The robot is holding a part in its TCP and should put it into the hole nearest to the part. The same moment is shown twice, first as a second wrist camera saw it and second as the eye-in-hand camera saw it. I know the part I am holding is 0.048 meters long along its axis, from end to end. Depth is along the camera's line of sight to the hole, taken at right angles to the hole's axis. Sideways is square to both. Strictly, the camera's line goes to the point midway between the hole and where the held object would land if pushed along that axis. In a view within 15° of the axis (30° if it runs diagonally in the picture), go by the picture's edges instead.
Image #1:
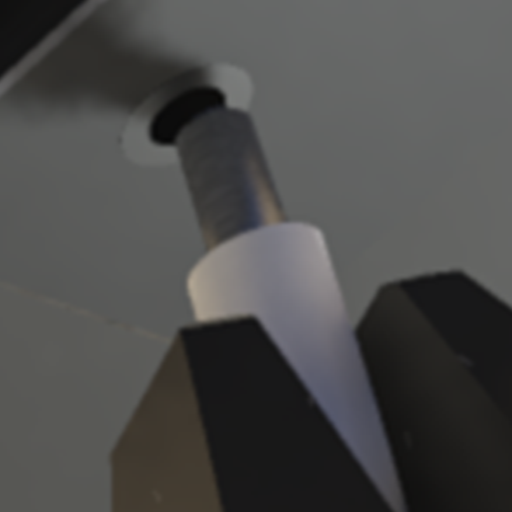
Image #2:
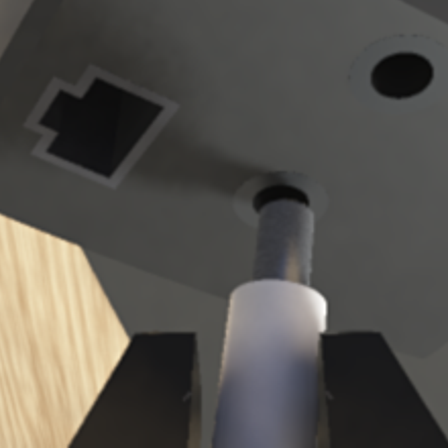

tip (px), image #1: (211, 124)
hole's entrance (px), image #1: (187, 116)
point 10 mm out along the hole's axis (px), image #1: (245, 229)
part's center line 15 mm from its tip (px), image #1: (271, 318)
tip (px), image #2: (287, 209)
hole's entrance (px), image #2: (280, 202)
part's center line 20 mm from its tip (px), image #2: (269, 388)
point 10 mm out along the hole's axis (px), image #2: (283, 280)
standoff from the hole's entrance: 1.8 mm
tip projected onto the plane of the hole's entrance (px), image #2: (287, 196)
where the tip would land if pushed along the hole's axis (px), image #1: (200, 104)
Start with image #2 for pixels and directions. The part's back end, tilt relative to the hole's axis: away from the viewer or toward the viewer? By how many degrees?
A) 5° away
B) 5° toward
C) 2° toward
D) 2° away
A
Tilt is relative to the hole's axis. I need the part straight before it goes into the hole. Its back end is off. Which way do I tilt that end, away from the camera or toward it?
Toward the camera.
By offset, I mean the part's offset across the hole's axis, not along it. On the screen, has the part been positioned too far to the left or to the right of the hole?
It has been positioned too far to the right.
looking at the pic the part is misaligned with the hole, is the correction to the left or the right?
to the left
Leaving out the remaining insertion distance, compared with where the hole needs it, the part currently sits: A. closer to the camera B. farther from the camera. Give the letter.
A
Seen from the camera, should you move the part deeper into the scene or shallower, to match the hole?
Deeper
